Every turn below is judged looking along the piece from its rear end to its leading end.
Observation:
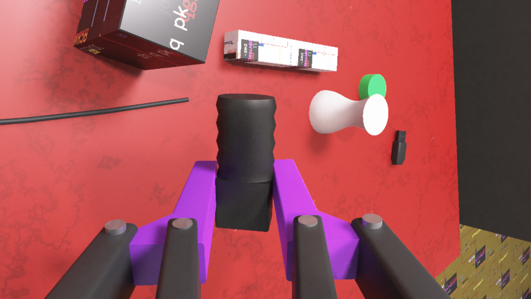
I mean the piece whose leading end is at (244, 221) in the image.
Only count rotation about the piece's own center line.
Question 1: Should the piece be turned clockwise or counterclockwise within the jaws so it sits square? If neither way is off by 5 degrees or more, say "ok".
counterclockwise
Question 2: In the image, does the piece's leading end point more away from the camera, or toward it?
away
